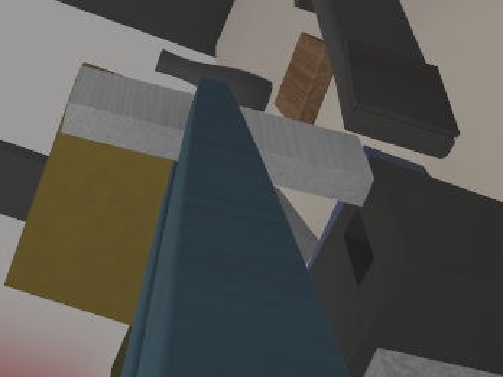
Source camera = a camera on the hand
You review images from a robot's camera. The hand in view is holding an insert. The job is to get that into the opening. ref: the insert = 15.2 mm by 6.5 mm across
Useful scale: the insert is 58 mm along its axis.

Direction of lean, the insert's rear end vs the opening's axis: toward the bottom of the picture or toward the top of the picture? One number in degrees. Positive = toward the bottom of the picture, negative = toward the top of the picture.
5

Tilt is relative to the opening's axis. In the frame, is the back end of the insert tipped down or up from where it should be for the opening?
down

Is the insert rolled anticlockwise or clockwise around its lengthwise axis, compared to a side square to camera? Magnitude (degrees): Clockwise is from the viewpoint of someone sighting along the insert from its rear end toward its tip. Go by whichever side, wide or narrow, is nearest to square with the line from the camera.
29 deg clockwise

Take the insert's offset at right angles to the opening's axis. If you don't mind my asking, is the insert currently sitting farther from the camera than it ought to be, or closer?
farther

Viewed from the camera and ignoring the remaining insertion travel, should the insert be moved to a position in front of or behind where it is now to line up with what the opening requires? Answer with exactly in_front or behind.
in_front

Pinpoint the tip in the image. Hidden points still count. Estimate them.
[360, 169]

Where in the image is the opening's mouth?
[357, 245]

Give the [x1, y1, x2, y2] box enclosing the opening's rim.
[343, 206, 374, 288]

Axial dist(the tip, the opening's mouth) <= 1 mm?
yes

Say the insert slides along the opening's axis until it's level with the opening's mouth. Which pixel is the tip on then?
[363, 171]
